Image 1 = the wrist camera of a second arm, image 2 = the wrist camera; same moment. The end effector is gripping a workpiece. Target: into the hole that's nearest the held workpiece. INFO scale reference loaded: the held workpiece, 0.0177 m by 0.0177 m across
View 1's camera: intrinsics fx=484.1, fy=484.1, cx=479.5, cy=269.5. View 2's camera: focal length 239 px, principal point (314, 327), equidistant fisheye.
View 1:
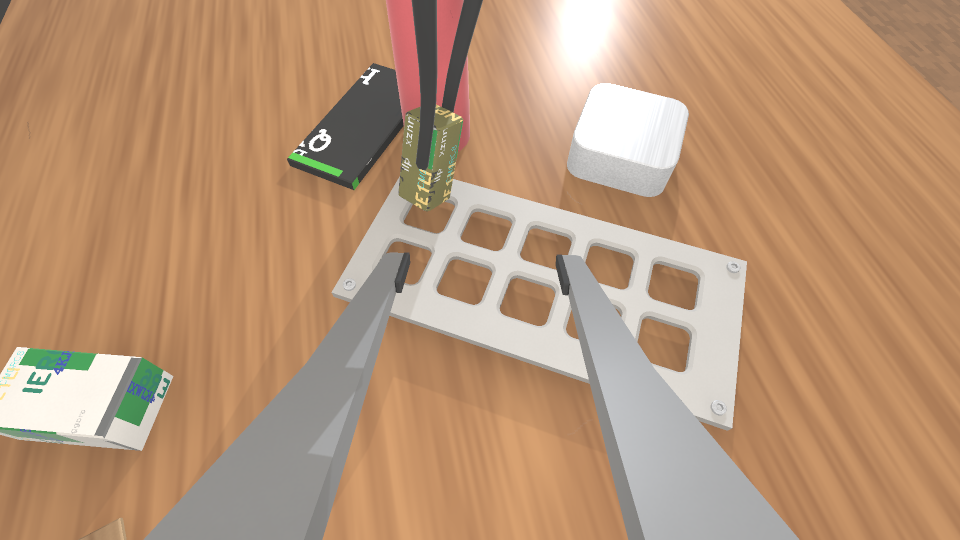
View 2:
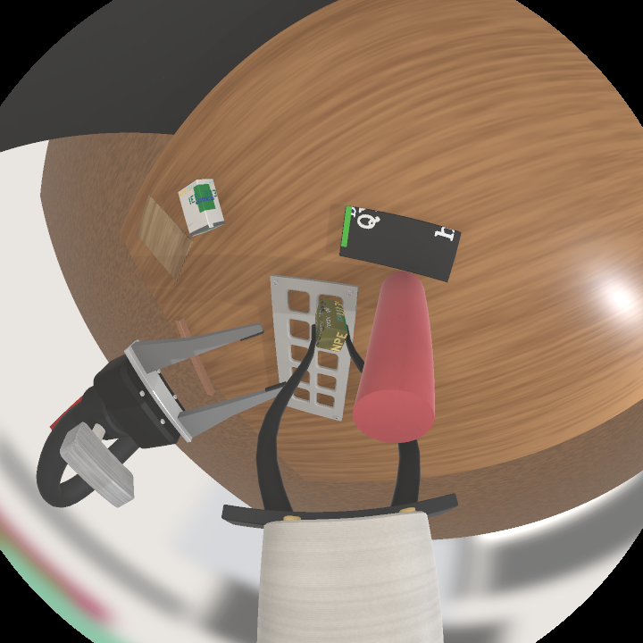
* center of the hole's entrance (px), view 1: (429, 210)
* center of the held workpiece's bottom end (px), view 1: (424, 196)
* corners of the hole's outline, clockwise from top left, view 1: (417, 188), (457, 200), (441, 233), (399, 220)
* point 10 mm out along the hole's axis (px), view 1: (427, 196)
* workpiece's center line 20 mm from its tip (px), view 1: (429, 157)
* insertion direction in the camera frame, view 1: [-0.01, 0.51, 0.86]
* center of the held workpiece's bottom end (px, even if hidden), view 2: (328, 309)
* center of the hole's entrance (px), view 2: (329, 307)
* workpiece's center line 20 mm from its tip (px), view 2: (330, 323)
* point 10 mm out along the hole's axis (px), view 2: (325, 313)
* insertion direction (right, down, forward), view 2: [0.33, -0.48, 0.81]
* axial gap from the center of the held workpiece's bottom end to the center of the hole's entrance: 7.0 mm
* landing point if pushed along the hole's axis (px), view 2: (331, 305)
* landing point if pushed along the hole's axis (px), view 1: (425, 206)
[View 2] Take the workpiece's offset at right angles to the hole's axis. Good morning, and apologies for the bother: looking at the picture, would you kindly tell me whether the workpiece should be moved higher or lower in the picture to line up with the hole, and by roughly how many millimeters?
Lower, by 2.2 mm
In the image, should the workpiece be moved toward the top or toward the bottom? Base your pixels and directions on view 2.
Bottom
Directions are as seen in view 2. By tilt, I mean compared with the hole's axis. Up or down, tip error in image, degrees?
Up 4°
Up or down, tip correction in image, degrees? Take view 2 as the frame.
Down 4°
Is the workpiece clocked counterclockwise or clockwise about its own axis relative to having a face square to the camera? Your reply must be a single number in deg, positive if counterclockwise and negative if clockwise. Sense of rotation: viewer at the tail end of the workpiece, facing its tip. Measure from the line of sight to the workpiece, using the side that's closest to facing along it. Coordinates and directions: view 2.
-23
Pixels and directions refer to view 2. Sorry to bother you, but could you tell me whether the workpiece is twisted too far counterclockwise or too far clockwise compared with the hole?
Clockwise
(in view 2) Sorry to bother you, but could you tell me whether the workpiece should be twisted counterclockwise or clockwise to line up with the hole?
Counterclockwise
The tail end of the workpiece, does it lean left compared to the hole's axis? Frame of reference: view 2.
no
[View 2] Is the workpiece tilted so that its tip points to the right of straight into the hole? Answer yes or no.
no
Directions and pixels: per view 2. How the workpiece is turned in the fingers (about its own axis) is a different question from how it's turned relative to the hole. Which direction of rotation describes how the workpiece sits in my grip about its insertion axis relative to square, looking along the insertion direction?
Clockwise
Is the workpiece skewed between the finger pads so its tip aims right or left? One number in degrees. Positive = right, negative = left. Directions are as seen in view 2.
0
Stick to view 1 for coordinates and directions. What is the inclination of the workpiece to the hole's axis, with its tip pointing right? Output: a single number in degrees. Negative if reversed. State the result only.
-13
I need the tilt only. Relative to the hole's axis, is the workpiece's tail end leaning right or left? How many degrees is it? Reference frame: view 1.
13° right
